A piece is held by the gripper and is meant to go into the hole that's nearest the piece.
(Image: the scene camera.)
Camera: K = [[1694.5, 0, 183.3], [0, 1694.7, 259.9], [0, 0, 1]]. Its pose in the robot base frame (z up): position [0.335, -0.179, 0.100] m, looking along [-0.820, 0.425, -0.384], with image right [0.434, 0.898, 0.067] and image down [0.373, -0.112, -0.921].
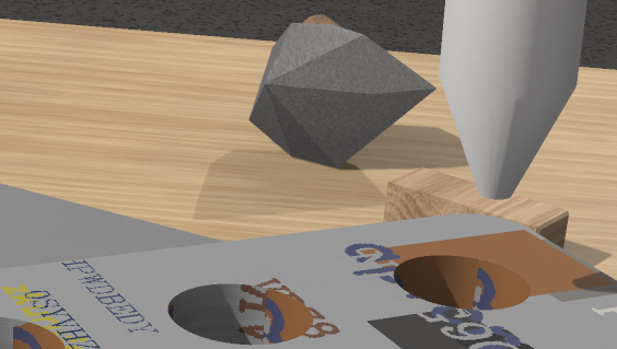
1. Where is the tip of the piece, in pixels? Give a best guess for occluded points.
(494, 193)
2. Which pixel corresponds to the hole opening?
(461, 281)
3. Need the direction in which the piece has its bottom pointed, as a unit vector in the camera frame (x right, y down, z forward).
[-0.03, 0.92, 0.38]
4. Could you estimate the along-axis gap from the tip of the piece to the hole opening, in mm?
13.5 mm
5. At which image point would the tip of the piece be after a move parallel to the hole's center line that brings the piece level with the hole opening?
(480, 290)
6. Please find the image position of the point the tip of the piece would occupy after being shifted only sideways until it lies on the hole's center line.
(475, 185)
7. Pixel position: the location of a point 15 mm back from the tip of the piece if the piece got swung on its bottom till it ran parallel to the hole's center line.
(511, 80)
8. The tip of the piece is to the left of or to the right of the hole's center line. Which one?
Right
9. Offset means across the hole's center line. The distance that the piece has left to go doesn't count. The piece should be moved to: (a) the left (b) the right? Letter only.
a
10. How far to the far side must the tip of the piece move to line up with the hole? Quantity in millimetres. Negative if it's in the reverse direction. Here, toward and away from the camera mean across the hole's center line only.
2.2
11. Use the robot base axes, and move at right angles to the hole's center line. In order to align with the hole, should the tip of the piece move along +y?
No
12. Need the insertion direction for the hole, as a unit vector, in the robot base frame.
[0.00, 0.00, -1.00]
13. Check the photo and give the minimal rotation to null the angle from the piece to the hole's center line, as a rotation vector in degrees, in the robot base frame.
[-2, 1, 0]
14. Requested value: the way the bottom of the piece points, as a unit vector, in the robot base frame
[0.02, 0.03, -1.00]
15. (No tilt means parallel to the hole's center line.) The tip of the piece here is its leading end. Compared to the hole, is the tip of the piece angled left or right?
Right.
